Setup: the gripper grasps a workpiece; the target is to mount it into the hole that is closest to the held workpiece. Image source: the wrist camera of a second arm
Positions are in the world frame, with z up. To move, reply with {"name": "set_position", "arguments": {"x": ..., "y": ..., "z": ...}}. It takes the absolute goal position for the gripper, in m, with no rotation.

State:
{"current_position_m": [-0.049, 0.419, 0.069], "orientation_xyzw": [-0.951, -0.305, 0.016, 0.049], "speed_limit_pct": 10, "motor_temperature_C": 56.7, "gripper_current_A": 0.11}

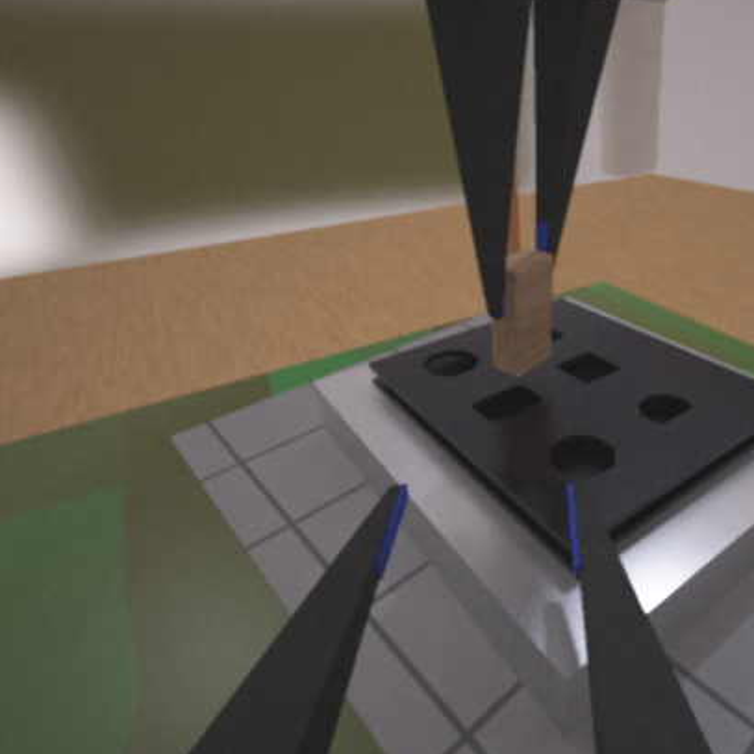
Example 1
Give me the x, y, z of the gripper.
[-0.049, 0.419, 0.069]
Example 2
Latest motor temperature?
56.7 C
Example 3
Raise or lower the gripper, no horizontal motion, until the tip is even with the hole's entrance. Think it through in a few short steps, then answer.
Now at [-0.049, 0.419, 0.069]
Move by [0.000, 0.000, -0.010]
x: -0.049 + 0.000 = -0.049
y: 0.419 + 0.000 = 0.419
z: 0.069 - 0.010 = 0.059
=> {"name": "set_position", "arguments": {"x": -0.049, "y": 0.419, "z": 0.059}}
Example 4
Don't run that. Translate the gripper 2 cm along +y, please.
{"name": "set_position", "arguments": {"x": -0.049, "y": 0.439, "z": 0.069}}
